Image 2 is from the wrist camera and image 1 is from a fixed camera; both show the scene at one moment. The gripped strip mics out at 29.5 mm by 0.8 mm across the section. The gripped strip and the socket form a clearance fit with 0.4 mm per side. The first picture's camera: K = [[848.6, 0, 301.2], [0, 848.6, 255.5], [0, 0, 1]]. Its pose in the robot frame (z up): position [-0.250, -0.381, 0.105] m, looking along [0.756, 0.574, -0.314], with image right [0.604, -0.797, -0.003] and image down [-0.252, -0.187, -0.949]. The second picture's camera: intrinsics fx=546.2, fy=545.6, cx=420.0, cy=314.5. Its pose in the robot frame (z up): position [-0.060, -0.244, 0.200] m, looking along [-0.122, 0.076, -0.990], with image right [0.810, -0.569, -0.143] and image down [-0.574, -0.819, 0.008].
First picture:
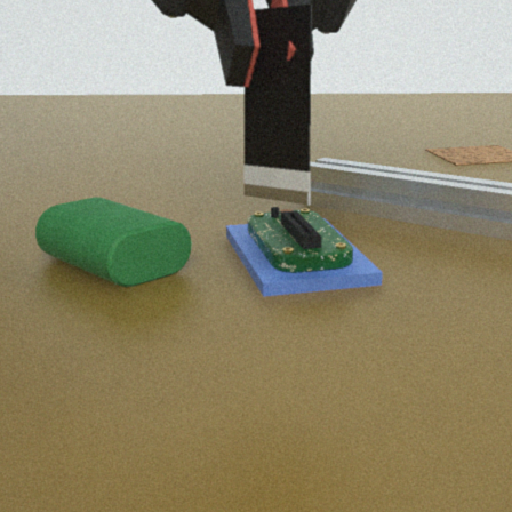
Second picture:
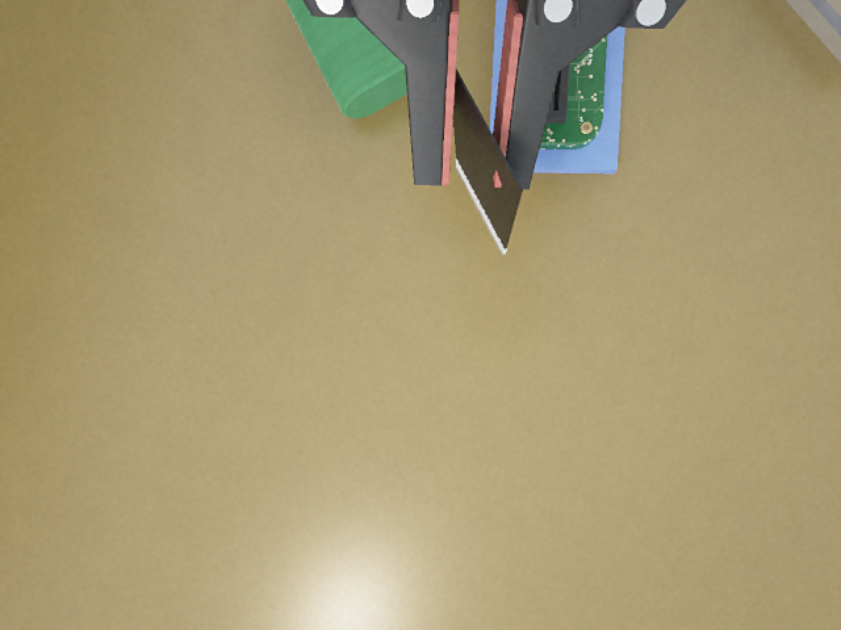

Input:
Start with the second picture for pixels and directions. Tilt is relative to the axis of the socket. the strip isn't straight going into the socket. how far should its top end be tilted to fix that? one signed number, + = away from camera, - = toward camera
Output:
-7°

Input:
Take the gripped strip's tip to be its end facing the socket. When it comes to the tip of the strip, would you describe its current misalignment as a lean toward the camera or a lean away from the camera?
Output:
Toward

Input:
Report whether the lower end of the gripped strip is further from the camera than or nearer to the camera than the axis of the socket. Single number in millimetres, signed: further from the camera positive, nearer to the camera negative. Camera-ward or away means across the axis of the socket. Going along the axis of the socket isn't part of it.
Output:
-55.5

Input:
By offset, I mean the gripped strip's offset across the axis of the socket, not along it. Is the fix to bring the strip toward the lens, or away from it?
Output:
Away from the lens, 55.5 mm.

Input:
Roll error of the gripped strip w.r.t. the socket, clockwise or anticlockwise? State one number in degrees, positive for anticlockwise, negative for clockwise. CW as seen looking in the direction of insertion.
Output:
+30

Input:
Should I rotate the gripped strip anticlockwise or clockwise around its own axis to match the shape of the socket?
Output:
clockwise

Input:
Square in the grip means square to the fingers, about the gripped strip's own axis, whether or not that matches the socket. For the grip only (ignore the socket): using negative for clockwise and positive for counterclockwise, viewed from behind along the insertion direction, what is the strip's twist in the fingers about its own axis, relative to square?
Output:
30°

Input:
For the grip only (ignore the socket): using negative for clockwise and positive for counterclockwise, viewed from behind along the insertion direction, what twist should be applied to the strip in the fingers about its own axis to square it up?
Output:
-30°

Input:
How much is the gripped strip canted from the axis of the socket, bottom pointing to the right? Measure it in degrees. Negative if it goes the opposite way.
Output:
-2

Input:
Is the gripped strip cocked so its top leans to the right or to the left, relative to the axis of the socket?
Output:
right
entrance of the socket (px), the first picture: (300, 222)
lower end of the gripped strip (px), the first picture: (275, 200)
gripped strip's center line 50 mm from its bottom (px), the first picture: (276, 36)
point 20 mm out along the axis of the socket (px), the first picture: (299, 172)
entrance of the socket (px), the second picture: (558, 64)
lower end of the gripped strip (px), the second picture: (480, 213)
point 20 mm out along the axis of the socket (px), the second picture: (565, 33)
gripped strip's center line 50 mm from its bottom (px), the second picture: (484, 142)
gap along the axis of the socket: 24.1 mm
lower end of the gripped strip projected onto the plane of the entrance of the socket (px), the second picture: (482, 225)
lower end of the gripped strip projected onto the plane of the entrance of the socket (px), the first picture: (276, 272)
